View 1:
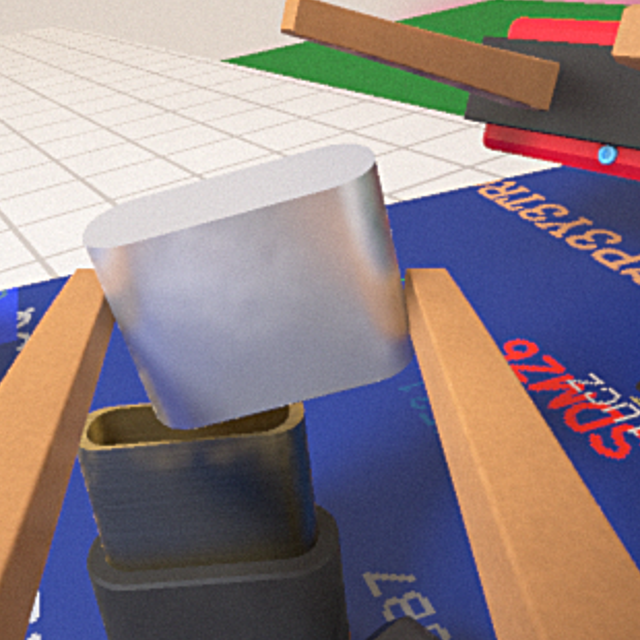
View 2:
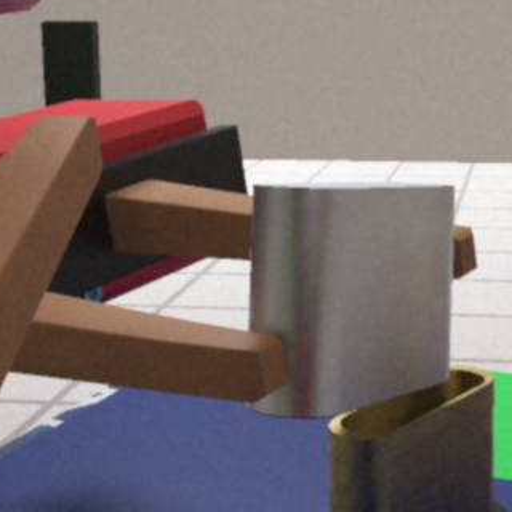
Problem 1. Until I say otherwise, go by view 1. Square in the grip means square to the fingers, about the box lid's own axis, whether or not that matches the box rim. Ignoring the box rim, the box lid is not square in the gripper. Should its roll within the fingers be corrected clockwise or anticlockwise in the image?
Clockwise

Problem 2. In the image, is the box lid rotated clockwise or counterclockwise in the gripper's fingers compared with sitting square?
counterclockwise

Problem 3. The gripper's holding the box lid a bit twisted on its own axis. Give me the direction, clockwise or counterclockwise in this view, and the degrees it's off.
Counterclockwise, 4°

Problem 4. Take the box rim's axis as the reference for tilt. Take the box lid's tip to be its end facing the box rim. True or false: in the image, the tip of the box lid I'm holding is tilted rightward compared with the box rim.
True

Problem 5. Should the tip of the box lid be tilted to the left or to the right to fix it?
The tip should be tilted to the left.

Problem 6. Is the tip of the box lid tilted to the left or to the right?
The tip is tilted to the right.

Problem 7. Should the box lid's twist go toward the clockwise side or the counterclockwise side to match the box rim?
clockwise

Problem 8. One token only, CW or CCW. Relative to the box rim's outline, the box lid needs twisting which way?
CW

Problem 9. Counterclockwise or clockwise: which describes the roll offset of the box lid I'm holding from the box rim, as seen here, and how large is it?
Counterclockwise, 4°.

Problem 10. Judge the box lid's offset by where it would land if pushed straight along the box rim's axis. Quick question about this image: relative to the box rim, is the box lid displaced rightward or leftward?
It's displaced rightward.

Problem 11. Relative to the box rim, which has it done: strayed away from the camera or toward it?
toward

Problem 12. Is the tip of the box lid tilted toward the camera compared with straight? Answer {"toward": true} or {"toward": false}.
{"toward": false}

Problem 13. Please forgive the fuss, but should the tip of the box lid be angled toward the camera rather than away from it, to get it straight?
Yes

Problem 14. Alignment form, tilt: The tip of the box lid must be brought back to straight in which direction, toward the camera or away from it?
The tip must be brought back 2° toward the camera.
